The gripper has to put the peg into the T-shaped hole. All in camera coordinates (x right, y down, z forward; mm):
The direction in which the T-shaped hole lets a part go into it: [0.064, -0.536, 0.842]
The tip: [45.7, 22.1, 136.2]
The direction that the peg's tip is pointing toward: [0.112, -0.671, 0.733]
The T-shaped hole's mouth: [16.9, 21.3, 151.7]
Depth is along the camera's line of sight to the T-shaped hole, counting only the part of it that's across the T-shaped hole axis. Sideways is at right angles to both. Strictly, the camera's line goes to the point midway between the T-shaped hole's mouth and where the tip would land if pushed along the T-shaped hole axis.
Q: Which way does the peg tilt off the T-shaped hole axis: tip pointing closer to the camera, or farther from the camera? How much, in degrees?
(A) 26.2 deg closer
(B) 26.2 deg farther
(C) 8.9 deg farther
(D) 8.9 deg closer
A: D

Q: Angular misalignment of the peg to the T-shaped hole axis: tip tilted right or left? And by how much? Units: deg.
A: right, 5.2 deg

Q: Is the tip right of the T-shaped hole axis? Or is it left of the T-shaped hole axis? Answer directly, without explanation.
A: right

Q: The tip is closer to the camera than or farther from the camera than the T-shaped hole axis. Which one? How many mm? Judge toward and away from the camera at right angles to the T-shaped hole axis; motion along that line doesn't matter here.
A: 0 mm
